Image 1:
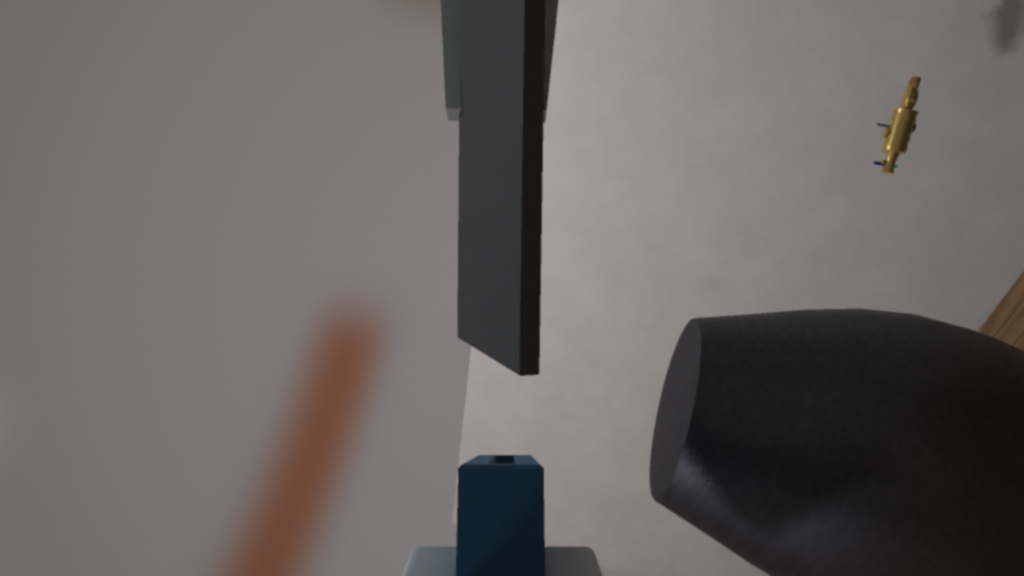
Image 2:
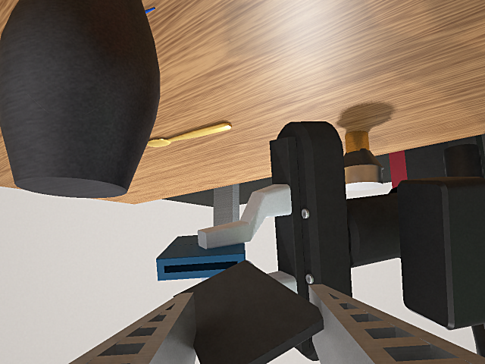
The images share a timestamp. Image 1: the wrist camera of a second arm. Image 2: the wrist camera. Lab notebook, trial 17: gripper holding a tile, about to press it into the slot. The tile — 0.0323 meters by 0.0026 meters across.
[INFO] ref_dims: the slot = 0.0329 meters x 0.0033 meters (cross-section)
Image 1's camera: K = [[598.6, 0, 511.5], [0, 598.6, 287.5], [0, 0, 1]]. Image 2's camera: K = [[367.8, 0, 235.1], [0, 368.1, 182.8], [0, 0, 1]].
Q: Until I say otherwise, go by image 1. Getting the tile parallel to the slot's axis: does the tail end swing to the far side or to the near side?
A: Far side
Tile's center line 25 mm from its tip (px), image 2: (227, 298)
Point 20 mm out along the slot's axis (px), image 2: (195, 280)
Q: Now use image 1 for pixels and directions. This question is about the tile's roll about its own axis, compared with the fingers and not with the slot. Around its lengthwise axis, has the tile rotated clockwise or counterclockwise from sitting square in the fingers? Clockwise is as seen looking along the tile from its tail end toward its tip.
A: Counterclockwise
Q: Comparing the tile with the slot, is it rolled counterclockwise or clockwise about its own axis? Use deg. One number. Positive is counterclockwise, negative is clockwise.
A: 18.6
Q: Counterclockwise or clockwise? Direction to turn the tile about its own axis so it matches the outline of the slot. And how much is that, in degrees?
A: 18.6° clockwise
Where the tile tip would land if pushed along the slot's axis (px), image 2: (214, 270)
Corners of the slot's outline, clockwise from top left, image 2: (163, 265), (237, 261), (238, 268), (164, 273)
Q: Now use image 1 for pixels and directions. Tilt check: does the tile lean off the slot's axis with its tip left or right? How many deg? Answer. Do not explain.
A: 0.3° left
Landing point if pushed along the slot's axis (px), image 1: (490, 460)
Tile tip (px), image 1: (491, 353)
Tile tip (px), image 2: (211, 280)
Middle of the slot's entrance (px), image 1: (503, 458)
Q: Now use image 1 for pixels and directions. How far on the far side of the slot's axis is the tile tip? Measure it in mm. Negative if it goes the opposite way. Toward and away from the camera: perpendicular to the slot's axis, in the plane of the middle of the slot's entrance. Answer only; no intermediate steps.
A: -5.7
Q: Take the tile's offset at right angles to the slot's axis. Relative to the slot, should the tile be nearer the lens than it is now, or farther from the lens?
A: Farther
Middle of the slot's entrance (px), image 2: (200, 267)
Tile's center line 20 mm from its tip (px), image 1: (492, 216)
